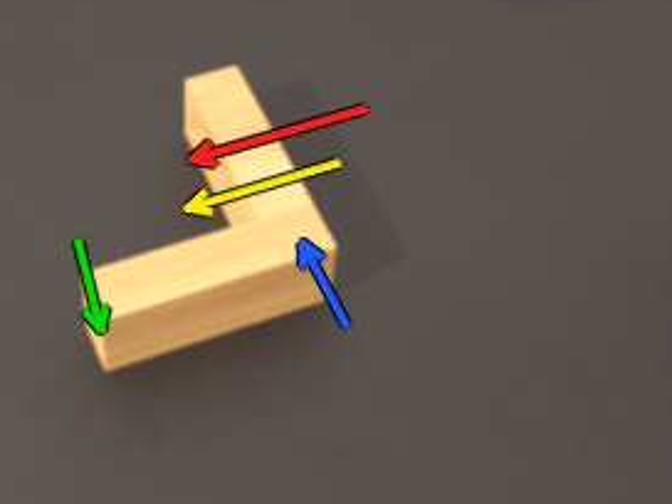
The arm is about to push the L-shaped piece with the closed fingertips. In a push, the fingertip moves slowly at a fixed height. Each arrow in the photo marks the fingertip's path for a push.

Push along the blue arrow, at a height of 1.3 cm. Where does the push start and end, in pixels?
From [345, 323] to [302, 243]

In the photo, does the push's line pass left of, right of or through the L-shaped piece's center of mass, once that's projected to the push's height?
Right of it

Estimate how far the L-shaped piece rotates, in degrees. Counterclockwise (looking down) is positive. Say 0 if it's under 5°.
25
